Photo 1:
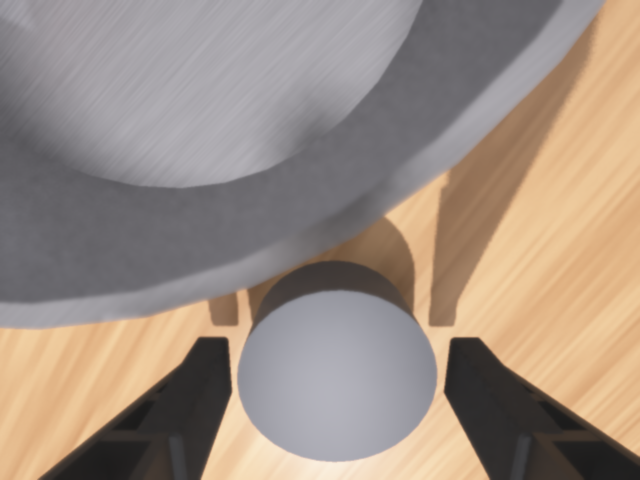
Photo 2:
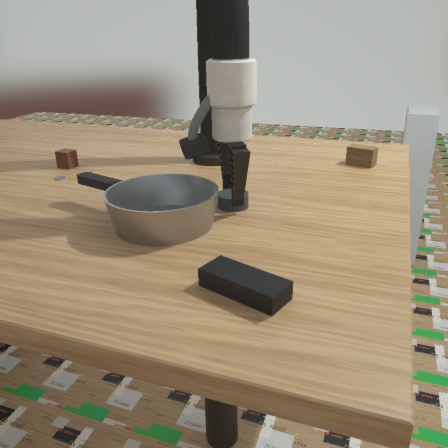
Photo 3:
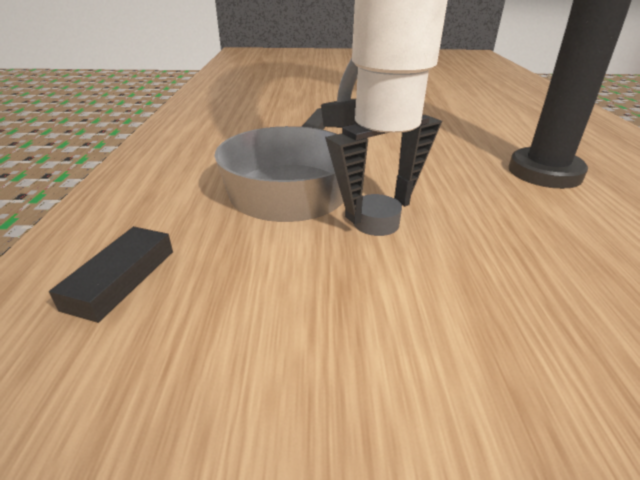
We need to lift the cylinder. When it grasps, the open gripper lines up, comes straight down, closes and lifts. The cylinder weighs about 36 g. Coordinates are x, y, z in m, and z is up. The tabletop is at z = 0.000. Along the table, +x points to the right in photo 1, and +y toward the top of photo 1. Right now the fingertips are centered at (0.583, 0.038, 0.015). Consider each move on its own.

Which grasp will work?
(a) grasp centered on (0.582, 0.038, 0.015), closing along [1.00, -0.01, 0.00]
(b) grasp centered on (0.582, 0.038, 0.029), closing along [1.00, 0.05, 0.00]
(a)

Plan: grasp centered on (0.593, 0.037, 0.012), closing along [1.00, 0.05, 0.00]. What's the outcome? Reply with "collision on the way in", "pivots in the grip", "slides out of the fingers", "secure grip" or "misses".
collision on the way in

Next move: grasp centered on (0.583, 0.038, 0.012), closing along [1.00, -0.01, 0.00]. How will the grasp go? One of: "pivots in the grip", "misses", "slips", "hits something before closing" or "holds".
holds
